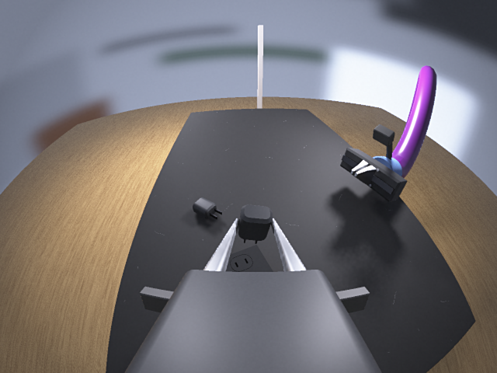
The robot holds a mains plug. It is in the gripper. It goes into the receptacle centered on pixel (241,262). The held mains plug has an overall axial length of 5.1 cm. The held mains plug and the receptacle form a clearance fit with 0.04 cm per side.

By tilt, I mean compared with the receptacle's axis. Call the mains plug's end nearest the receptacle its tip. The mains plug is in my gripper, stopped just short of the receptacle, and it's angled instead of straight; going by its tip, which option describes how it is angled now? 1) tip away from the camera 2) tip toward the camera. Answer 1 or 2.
1
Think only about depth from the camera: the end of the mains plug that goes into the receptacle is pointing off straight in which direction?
Away from the camera
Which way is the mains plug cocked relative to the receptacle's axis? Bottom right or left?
Left
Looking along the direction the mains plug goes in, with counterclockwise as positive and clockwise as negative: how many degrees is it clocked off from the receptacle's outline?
-26.3°
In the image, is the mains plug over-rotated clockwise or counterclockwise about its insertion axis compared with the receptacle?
clockwise
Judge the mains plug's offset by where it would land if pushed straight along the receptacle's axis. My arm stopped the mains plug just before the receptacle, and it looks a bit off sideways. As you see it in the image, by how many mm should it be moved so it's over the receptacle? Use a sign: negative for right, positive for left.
+10.6 mm
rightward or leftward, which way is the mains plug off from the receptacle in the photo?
rightward
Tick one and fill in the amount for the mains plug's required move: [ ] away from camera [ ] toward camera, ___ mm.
Toward camera, 10.2 mm
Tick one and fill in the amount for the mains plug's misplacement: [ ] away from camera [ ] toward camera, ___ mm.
Away from camera, 10.2 mm
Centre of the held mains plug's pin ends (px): [250, 241]
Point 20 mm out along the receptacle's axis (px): [240, 254]
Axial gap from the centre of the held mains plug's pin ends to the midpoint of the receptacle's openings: 30.3 mm
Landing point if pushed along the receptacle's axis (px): [250, 255]
